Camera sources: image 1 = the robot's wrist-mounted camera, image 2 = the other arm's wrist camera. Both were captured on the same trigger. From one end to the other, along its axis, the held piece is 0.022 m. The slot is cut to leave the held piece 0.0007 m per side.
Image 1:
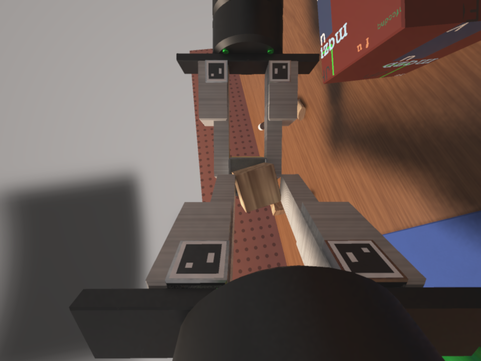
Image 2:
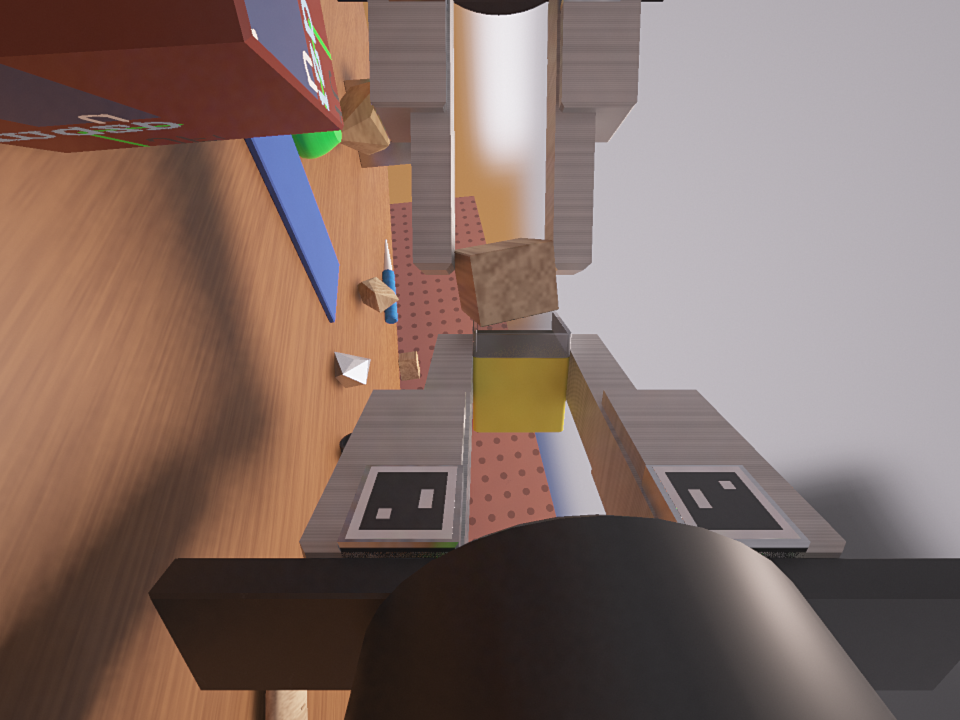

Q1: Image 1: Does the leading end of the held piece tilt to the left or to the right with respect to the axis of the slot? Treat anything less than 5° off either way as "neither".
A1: Left

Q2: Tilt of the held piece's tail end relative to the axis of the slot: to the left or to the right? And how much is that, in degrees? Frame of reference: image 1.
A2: Right, 8.6°

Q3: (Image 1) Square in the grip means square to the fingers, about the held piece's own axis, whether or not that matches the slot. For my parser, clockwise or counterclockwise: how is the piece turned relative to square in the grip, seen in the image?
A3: counterclockwise

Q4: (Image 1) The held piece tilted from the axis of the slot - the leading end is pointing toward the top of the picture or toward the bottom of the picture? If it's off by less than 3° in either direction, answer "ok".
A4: ok

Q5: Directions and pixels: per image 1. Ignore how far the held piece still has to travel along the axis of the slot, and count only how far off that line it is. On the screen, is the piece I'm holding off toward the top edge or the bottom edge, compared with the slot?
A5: bottom

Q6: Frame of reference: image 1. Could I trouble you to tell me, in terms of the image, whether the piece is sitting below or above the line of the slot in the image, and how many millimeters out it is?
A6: Below, 5 mm

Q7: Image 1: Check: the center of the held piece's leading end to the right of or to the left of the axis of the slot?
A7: Right

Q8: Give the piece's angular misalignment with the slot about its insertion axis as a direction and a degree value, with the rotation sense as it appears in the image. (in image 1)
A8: anticlockwise 15.7 deg

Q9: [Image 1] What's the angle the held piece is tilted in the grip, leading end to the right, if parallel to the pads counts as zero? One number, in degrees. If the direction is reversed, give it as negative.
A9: -8.6

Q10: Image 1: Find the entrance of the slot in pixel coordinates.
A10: (248, 177)

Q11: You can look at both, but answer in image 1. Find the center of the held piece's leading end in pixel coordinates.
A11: (252, 183)

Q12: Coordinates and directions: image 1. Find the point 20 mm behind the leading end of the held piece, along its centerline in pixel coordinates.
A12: (258, 188)

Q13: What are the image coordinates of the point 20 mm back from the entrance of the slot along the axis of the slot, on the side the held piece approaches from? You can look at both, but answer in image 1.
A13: (249, 180)

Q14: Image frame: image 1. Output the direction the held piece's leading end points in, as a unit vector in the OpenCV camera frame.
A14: [-0.16, -0.14, 0.98]

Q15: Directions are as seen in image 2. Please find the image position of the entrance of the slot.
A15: (518, 321)

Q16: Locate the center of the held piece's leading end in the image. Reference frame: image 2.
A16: (507, 310)

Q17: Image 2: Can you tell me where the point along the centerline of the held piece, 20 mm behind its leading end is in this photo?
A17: (499, 252)

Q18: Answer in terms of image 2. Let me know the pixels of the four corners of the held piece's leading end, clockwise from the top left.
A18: (462, 311), (527, 297), (557, 310), (481, 327)

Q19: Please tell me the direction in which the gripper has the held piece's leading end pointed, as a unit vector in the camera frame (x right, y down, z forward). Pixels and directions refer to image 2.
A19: [0.15, 0.92, 0.35]

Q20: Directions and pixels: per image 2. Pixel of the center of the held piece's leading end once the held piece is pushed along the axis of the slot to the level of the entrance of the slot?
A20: (506, 317)

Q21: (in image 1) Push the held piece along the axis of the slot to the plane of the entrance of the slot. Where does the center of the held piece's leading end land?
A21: (252, 182)

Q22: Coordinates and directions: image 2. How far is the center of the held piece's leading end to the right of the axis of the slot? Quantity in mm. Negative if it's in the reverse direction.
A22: -4
